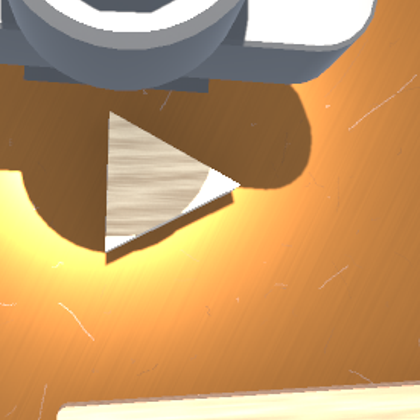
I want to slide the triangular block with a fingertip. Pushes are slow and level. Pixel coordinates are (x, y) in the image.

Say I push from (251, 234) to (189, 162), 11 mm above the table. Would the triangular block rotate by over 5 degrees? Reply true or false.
true
